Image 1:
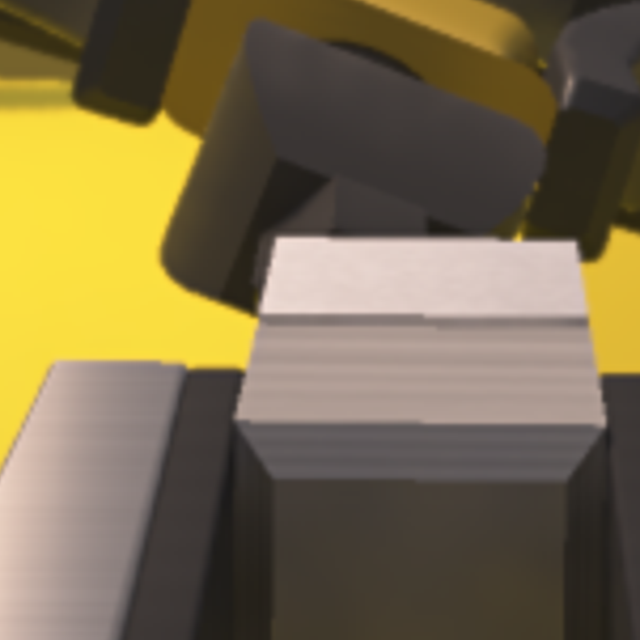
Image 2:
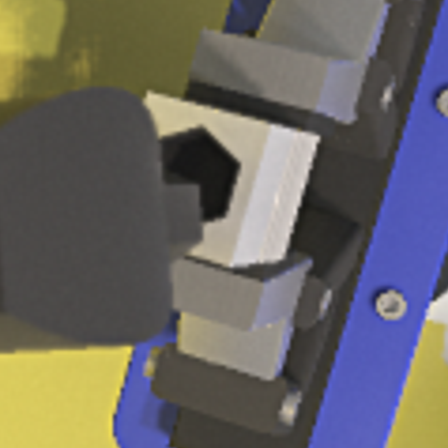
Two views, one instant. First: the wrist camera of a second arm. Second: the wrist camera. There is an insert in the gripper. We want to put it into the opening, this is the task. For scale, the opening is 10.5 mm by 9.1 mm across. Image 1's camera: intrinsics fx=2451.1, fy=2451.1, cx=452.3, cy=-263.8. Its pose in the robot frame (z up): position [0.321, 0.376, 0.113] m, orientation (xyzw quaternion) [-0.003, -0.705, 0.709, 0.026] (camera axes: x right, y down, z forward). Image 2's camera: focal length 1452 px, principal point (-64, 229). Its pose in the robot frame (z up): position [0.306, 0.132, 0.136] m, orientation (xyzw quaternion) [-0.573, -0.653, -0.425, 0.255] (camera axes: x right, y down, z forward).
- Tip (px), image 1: (347, 323)
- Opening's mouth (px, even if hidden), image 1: (424, 369)
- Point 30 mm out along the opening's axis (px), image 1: (430, 187)
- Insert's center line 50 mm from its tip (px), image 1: (356, 106)
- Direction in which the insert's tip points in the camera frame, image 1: [0.03, 0.06, -1.00]
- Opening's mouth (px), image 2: (188, 178)
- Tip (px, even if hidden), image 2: (156, 217)
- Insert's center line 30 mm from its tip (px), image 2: (17, 225)
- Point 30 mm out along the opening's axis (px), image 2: (79, 169)
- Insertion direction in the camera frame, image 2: [0.43, -0.01, 0.90]
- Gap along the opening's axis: 6.4 mm
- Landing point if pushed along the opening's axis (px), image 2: (176, 217)
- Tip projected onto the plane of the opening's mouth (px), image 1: (341, 370)
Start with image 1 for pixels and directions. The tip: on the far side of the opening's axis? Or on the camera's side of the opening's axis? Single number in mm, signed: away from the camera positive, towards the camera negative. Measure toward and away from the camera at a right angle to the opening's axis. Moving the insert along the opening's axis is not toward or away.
0.3
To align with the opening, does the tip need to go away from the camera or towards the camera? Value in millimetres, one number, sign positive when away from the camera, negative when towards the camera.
-0.3
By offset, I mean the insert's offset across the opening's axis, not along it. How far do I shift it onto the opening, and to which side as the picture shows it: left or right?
3.8 mm to the right
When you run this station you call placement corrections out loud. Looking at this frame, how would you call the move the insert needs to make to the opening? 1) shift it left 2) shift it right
2
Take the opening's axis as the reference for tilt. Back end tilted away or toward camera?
away
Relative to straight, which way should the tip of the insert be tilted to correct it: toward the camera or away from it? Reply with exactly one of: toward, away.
away
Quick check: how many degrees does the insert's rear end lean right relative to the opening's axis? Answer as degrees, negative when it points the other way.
-1
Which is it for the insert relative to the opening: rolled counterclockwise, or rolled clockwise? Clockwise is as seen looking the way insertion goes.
Counterclockwise
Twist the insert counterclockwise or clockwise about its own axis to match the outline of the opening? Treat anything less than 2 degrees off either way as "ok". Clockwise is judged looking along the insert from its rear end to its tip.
Clockwise
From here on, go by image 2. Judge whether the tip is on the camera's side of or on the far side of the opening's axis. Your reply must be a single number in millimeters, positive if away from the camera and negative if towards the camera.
1.0
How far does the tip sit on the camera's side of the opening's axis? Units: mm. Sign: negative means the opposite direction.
-1.0
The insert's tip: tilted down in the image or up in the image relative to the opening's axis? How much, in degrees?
Up, 1 degree
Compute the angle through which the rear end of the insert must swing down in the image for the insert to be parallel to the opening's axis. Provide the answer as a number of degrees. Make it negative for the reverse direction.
-1
